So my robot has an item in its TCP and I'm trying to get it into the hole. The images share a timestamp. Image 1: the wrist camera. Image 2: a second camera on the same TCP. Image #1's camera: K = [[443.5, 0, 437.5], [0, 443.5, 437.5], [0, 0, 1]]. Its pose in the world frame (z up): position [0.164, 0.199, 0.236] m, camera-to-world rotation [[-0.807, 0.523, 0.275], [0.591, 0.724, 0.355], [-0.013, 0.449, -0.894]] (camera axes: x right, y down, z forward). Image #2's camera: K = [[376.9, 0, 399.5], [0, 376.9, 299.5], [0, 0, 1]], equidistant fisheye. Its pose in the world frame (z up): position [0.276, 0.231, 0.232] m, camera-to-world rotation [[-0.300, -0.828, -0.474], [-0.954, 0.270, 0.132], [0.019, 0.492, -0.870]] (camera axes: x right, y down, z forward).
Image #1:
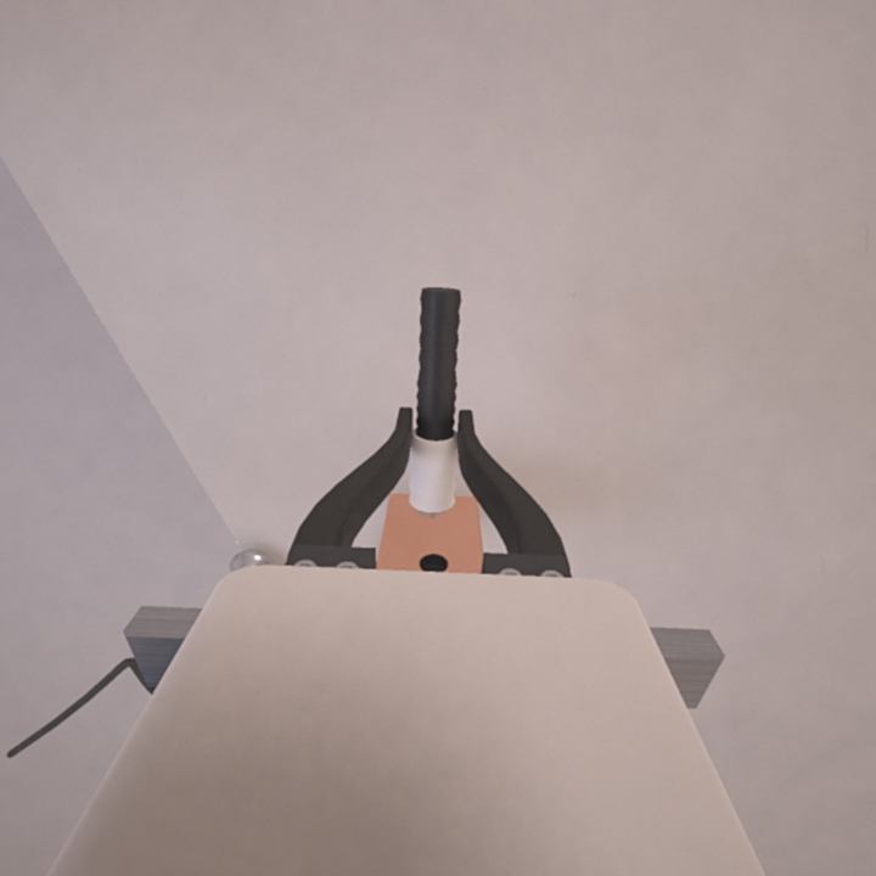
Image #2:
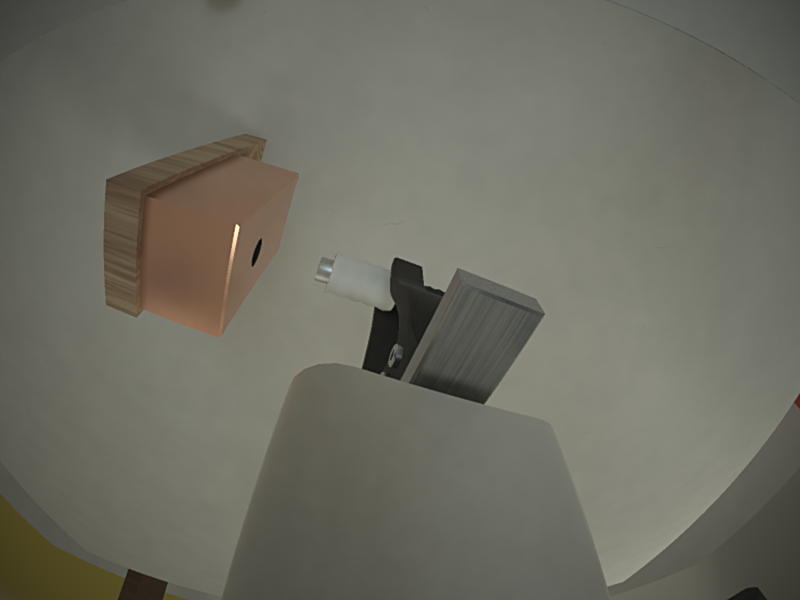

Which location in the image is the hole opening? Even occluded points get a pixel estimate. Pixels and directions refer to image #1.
x=433, y=563

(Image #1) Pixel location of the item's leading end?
x=431, y=511

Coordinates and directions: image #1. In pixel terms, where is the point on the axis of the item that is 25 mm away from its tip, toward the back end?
x=434, y=452

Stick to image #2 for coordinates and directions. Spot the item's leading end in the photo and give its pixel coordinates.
x=317, y=268

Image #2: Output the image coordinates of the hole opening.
x=256, y=252

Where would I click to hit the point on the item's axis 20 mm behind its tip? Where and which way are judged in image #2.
x=365, y=283

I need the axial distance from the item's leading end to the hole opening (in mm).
25.8

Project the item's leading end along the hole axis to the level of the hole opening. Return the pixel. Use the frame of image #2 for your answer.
x=257, y=248

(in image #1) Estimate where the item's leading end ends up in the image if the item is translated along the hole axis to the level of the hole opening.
x=429, y=563

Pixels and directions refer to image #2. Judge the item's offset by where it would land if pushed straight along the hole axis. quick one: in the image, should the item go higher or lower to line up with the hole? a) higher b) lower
b

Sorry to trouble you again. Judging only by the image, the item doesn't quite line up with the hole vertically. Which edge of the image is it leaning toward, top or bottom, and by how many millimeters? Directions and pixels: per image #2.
Top, 1.6 mm

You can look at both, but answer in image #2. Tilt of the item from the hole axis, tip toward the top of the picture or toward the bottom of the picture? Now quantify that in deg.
1 degree down

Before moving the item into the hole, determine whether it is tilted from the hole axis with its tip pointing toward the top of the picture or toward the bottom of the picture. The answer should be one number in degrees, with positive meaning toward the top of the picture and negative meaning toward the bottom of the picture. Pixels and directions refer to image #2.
-1

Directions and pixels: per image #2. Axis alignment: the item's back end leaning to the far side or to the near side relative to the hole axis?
Far side

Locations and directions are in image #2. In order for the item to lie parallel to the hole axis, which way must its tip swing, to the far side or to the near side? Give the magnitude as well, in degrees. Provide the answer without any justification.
2 degrees to the far side

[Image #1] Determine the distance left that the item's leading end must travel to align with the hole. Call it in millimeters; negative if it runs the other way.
-1.8
